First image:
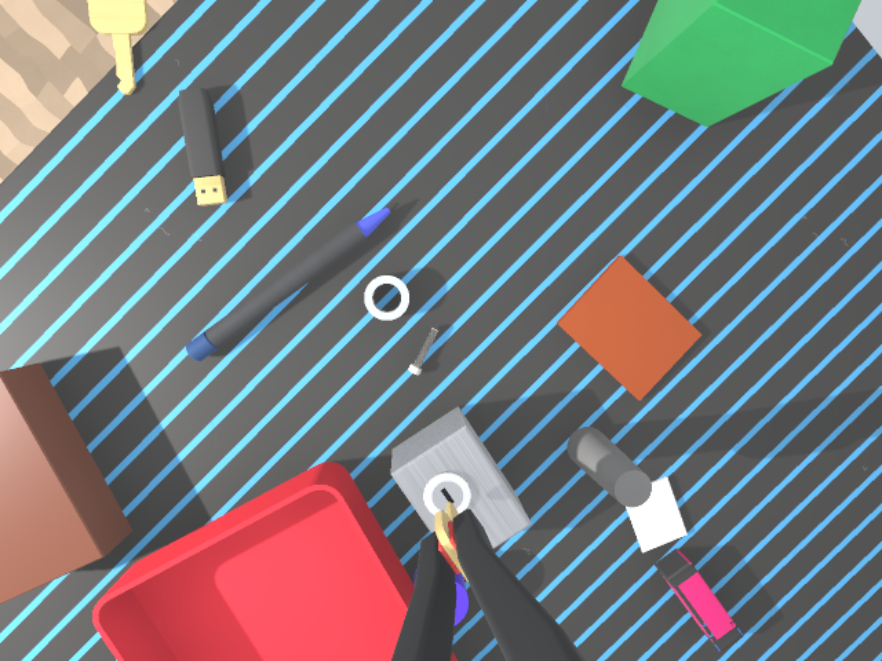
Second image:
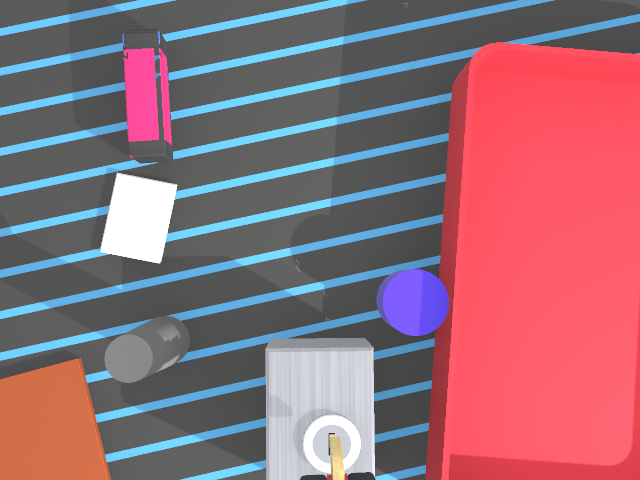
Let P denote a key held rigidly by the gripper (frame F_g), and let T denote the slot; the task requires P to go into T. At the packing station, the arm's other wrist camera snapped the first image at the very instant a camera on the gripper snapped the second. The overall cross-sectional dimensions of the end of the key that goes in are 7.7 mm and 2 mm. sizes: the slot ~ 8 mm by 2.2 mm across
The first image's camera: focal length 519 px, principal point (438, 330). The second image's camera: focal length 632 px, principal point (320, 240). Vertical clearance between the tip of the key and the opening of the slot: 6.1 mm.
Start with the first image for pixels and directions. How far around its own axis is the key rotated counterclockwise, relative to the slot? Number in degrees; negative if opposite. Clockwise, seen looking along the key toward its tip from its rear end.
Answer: 2
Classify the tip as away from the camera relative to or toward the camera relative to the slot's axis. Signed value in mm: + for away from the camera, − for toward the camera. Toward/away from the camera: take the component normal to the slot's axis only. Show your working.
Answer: The first image: tip at (452, 507), slot at (447, 496)
The second image: tip at (332, 440), slot at (331, 444)
Let g be the gap along the axis, d the offset away from the first image's camera, and s the offset to the right in the first image
s ≈ 1.1 mm
In the first image it looks 4.8 mm out along the axis: 0.4 g + 0.91 d - 0.01 s = 4.8
In the second image it looks -1.0 mm out along the axis: 0.26 g - 0.83 d - 0.49 s = -1.0
Solving: g = 6.3 mm, d = 2.5 mm
Final answer: 2.5
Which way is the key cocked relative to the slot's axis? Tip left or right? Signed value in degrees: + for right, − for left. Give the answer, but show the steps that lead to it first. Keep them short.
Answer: Tip at (452, 507)
10 mm back along its center line: (453, 516)
If it were straight, that would be at (454, 518)
The difference has a component of 0.7 px left
At about 2.48 px/mm, that's 0.7 / 2.48 = 0.3 mm
Its rear end leans asin(0.3 / 10) = 2° that way, so its tip points right
Final answer: 2
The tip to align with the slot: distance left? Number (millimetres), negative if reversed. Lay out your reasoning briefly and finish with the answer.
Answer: Tip at (452, 507), slot at (447, 496)
Gap along the axis ≈ 6.1 mm
Pushed straight in, it lands at (451, 501)
Its miss has a component of 2.4 px right
Scale that way ≈ 2.3 px/mm
Offset = 2.4 / 2.3 = 1.0 mm
Final answer: 1.0
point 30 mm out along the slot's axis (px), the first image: (454, 529)
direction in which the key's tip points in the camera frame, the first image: [-0.02, -0.03, 1.00]
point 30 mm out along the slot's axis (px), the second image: (335, 470)
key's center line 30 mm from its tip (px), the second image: (336, 475)
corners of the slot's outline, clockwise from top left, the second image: (328, 432), (334, 432), (334, 455), (328, 455)
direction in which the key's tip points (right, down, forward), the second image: [-0.02, -0.03, 1.00]
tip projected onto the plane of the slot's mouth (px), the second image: (331, 436)
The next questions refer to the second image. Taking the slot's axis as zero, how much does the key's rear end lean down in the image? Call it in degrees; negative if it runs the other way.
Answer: 5
